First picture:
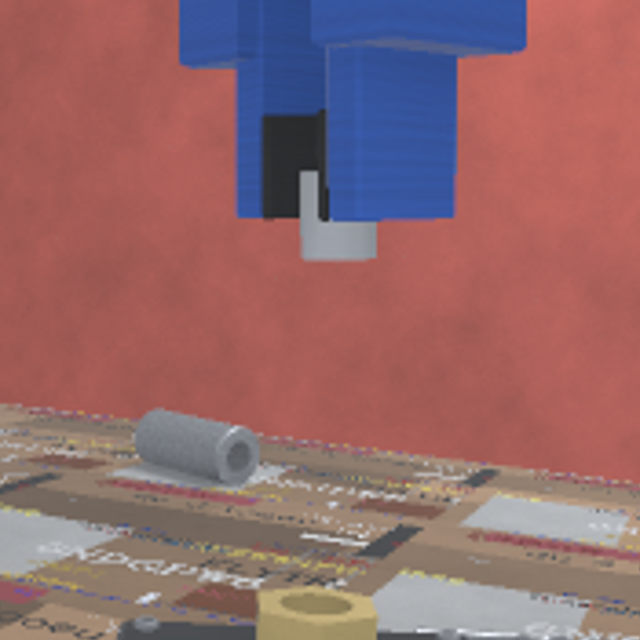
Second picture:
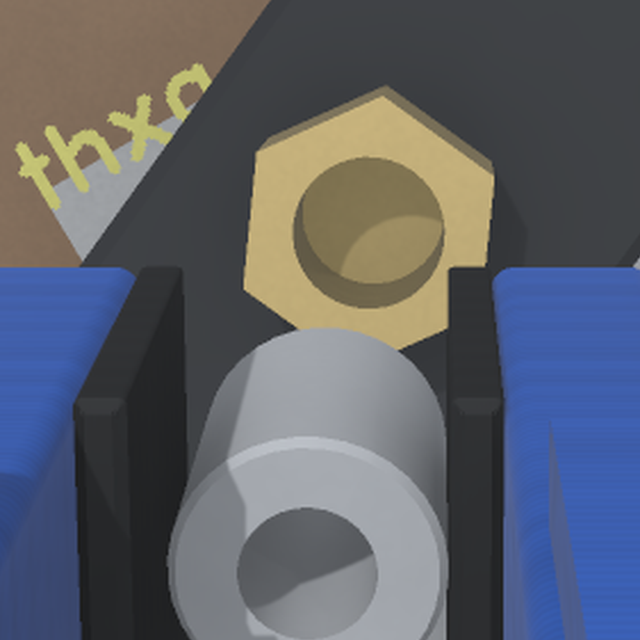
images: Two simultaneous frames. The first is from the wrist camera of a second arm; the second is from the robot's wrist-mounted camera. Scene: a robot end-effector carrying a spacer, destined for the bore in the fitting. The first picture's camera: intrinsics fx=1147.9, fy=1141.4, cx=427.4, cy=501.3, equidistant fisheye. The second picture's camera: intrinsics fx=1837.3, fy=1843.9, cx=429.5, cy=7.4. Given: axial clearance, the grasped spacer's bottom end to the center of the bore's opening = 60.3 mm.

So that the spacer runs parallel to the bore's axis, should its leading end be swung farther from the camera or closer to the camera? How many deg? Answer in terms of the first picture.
5 deg closer

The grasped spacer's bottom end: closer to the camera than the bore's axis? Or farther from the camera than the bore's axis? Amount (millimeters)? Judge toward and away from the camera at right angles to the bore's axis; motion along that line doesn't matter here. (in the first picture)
0.8 mm closer

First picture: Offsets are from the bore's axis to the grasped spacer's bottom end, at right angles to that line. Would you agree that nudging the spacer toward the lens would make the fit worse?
Yes

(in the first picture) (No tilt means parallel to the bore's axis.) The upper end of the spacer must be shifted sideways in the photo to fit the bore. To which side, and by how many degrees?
Right, 5°

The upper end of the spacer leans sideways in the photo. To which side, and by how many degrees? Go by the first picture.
Left, 5°
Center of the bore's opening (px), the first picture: (316,604)
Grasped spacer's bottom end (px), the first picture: (338,257)
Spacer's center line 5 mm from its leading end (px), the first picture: (338,227)
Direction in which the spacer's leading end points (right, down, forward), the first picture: [0.00, 0.96, 0.28]
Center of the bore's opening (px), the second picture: (368,233)
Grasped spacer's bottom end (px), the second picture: (325,442)
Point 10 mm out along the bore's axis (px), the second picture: (363,253)
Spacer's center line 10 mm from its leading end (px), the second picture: (314,527)
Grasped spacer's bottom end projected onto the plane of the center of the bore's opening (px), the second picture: (369,245)
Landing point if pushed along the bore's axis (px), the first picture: (312,604)
